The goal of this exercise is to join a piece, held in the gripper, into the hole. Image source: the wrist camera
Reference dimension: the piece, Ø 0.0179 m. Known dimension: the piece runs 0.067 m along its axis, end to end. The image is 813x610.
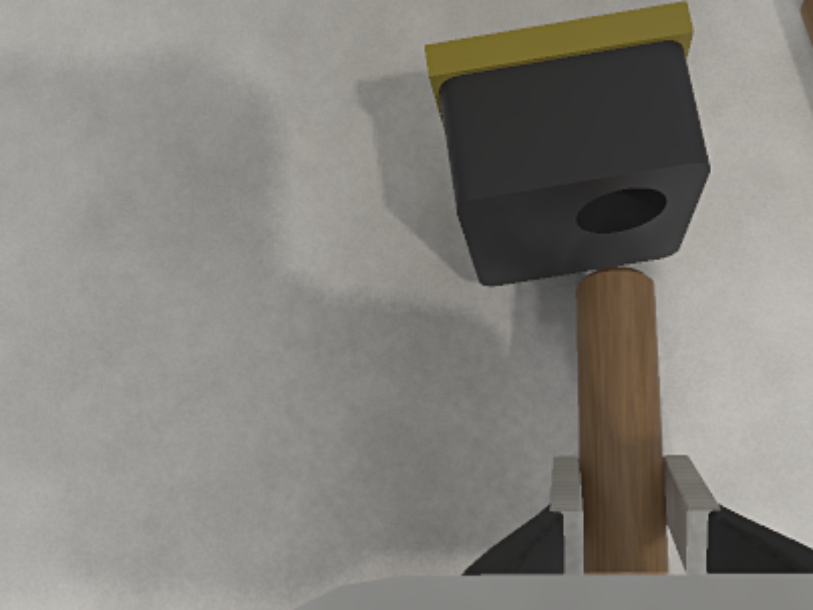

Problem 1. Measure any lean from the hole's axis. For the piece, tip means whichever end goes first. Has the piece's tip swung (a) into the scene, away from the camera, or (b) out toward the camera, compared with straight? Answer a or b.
a
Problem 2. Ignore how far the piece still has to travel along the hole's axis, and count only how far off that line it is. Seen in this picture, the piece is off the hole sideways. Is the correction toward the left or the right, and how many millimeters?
Toward the right, 4.2 mm
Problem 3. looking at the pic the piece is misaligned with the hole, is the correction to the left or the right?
to the right
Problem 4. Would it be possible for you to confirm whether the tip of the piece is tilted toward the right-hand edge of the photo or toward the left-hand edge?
It is tilted toward the right-hand edge.
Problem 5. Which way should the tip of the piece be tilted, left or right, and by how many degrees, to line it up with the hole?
Left, 7.9 degrees
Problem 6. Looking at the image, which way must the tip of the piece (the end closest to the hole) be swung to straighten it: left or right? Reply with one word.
left
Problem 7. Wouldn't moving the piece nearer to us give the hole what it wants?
Yes
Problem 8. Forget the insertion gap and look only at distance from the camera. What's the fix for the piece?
Move it toward the camera.
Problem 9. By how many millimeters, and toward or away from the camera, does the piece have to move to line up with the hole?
10.0 mm toward the camera.
